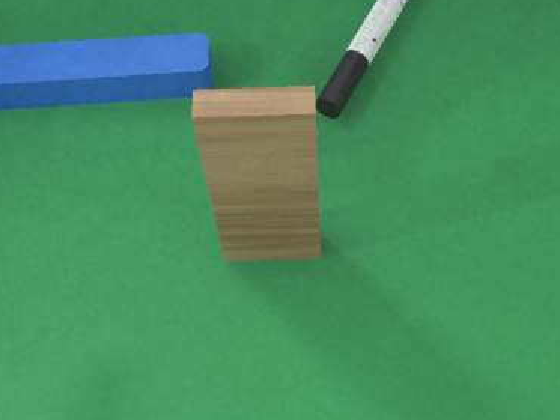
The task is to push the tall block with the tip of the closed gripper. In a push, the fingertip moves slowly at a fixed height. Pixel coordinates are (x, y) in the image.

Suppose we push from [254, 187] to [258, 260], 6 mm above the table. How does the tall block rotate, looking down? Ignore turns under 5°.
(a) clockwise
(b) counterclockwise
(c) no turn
b
